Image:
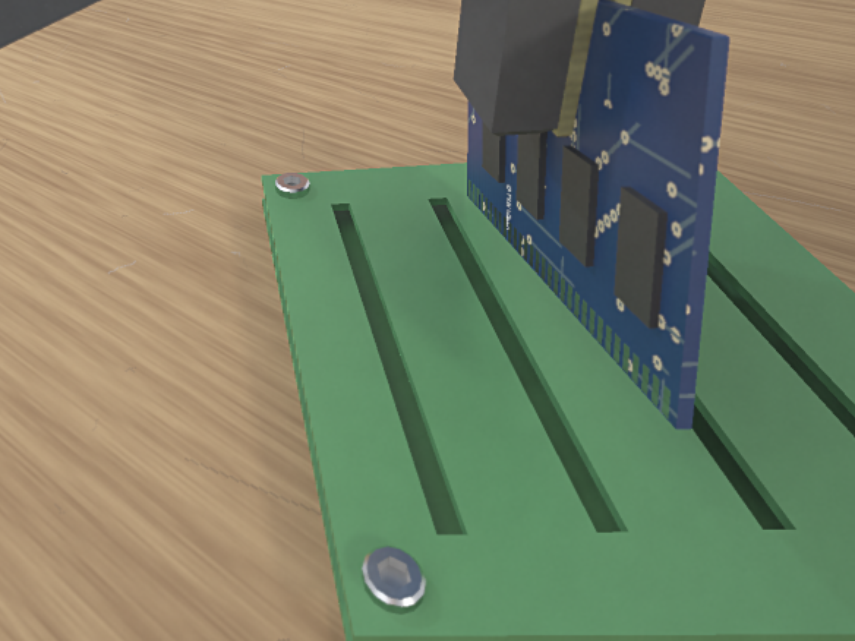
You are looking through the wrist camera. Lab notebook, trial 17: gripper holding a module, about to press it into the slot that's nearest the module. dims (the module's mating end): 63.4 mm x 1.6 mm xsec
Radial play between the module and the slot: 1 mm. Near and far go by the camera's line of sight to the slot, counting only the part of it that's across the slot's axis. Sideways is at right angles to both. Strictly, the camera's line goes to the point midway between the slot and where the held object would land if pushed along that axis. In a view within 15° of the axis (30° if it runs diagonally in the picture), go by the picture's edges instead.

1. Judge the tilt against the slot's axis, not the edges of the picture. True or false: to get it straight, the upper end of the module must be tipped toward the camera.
True
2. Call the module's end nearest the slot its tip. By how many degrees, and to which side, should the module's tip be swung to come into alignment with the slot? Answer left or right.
6.5 degrees, left
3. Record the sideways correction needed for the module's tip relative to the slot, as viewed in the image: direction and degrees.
Left, 6.5°
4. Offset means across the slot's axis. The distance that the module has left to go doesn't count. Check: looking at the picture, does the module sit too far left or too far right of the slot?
Too far right
